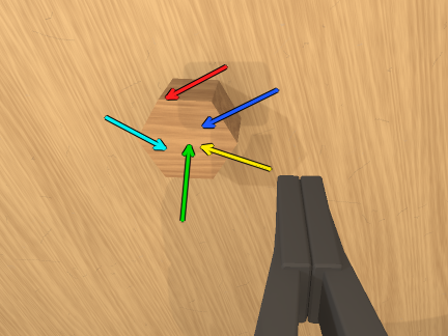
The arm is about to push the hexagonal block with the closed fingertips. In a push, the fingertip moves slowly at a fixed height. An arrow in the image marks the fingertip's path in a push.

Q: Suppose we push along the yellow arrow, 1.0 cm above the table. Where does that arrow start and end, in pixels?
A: From (269, 169) to (202, 146)

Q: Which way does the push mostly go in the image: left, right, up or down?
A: left

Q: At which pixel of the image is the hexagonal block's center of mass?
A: (192, 127)

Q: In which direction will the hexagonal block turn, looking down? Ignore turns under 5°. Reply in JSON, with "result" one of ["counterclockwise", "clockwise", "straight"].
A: {"result": "clockwise"}
